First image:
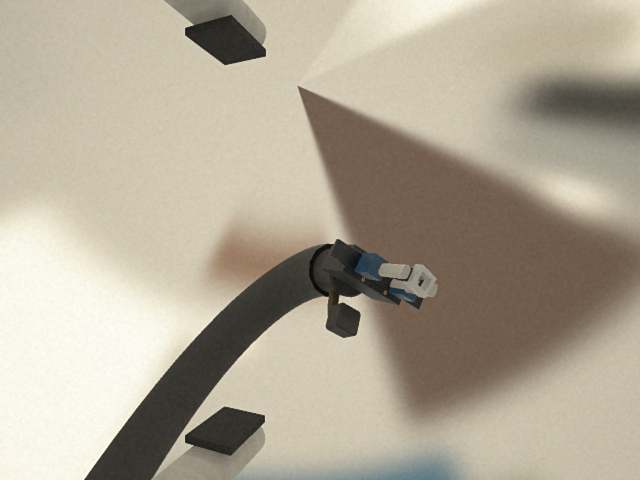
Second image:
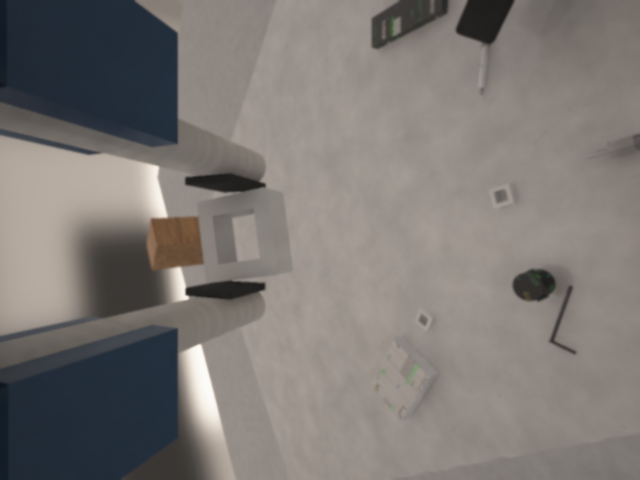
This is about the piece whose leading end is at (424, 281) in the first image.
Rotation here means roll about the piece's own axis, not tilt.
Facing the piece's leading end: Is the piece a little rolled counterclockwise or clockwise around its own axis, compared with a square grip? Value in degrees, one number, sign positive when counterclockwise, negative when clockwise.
-8
